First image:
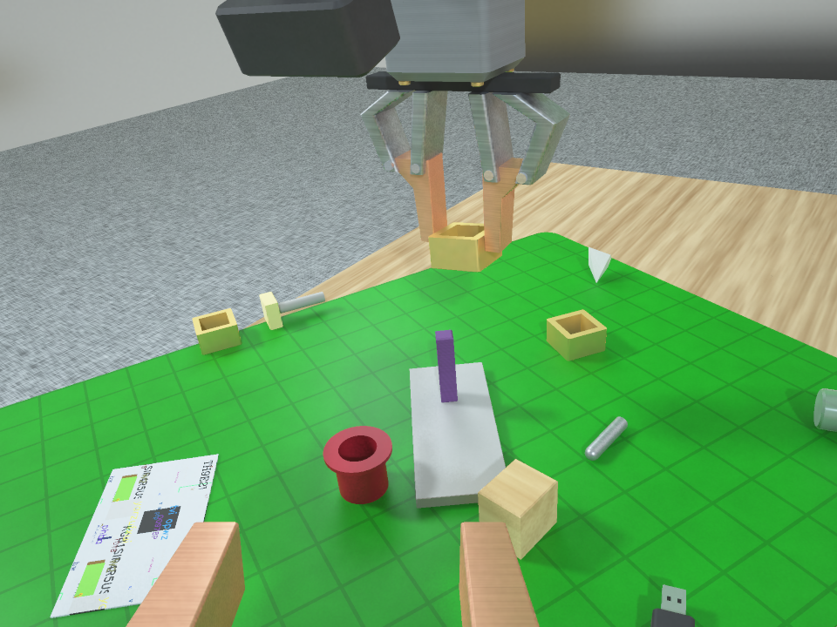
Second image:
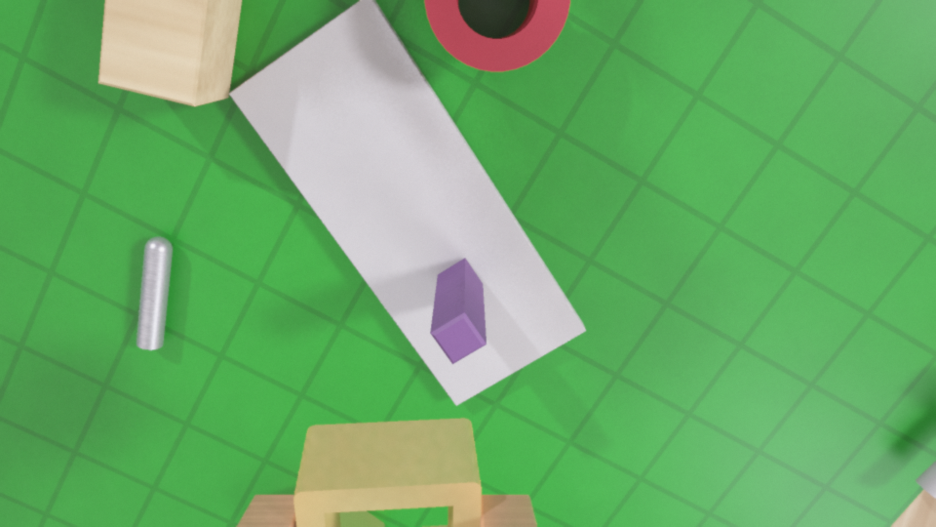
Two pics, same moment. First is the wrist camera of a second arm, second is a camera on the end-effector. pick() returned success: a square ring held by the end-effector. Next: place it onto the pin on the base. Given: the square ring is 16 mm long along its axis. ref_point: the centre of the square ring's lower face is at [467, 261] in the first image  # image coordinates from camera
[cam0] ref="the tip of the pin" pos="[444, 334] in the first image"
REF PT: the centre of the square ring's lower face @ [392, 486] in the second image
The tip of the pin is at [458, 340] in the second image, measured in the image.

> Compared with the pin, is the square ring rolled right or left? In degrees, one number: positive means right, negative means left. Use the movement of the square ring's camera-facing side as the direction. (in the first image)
-33
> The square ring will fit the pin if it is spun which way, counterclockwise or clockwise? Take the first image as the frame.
counterclockwise
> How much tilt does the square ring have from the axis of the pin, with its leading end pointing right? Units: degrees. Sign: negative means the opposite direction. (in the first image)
2
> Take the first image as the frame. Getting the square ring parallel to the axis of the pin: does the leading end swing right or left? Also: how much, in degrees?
2 deg left
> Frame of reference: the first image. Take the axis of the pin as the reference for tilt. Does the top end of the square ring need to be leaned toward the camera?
Yes
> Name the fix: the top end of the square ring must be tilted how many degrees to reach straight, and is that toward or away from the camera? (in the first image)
7 degrees toward the camera
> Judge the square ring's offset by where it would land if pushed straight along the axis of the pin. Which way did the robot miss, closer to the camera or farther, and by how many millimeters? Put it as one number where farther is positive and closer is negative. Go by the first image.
+3.1 mm
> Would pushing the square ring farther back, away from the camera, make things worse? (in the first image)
Yes
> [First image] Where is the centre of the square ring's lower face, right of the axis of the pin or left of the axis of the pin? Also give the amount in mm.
13.9 mm right
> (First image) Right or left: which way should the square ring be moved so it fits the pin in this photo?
left
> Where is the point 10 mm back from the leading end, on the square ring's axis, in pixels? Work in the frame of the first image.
[465, 242]
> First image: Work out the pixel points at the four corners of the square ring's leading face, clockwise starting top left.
[430, 268], [456, 251], [503, 255], [479, 272]
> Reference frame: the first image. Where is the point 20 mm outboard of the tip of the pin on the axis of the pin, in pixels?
[441, 300]
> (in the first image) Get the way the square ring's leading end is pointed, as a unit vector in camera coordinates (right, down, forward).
[0.11, 0.92, 0.38]
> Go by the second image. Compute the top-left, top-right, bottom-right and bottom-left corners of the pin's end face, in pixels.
[434, 335], [463, 318], [482, 344], [453, 361]
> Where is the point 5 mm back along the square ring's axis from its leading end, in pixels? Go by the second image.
[392, 506]
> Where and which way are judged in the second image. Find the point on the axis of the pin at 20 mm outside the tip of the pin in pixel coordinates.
[457, 383]
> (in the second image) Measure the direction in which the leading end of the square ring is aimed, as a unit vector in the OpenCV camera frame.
[-0.08, -0.39, 0.92]
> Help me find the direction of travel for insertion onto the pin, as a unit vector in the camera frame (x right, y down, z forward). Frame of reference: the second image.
[0.00, -0.31, 0.95]
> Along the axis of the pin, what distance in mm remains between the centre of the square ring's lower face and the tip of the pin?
38.7 mm
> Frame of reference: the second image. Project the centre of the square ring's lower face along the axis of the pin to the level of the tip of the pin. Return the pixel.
[410, 380]
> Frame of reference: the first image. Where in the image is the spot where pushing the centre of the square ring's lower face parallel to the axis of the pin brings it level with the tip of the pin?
[470, 329]
